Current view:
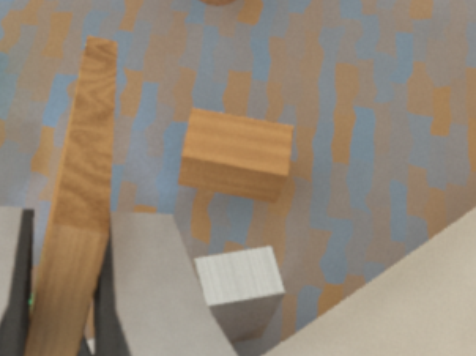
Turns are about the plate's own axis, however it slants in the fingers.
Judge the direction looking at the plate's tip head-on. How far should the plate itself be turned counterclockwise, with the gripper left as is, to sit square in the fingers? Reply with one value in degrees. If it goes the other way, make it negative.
-9

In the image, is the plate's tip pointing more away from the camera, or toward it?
away
